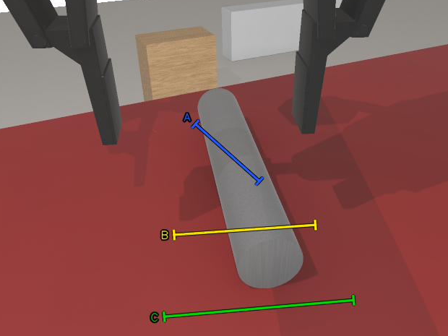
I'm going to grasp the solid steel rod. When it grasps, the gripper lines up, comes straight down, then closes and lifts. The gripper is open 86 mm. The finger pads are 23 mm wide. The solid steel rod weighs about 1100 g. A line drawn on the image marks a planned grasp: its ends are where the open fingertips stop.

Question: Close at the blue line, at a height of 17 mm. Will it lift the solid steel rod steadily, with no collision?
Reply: No
